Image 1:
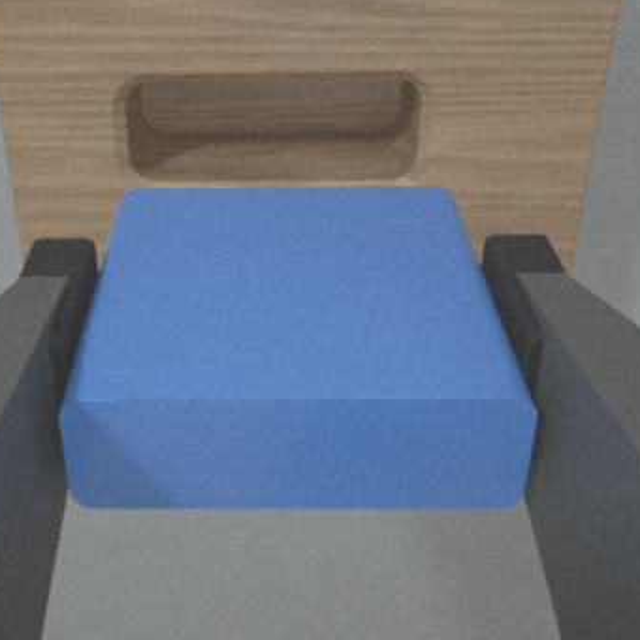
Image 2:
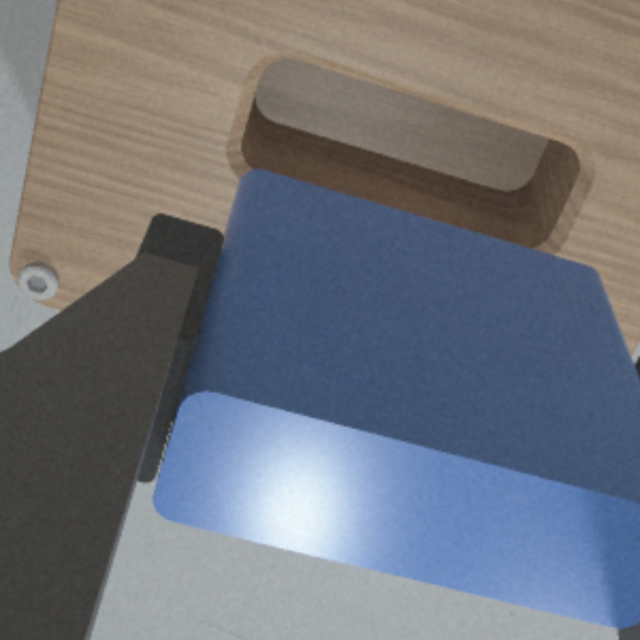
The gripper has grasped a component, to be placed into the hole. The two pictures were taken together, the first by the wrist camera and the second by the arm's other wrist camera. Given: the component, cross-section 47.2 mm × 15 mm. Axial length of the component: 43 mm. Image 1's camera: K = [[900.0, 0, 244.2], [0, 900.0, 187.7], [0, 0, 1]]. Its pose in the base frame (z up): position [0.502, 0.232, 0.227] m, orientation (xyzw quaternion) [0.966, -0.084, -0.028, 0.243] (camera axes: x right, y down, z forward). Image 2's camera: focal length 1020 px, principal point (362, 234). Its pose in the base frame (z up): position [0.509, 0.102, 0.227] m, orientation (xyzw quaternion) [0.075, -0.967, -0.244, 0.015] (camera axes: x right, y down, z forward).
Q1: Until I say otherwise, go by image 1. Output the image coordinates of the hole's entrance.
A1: (272, 136)

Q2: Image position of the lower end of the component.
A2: (285, 233)

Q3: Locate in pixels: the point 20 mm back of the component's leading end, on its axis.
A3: (289, 316)

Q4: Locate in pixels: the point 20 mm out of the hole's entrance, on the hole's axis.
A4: (274, 190)

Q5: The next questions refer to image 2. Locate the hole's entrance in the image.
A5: (411, 164)

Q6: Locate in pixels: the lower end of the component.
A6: (410, 269)

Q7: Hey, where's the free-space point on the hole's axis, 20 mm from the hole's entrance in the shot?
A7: (416, 224)

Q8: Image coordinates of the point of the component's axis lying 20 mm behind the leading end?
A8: (416, 362)

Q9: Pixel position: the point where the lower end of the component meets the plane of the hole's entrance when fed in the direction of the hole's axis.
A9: (403, 161)

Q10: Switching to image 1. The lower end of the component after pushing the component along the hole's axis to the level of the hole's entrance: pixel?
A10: (280, 136)

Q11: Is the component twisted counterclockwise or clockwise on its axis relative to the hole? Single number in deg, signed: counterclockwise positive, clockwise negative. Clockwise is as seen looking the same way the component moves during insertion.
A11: 0
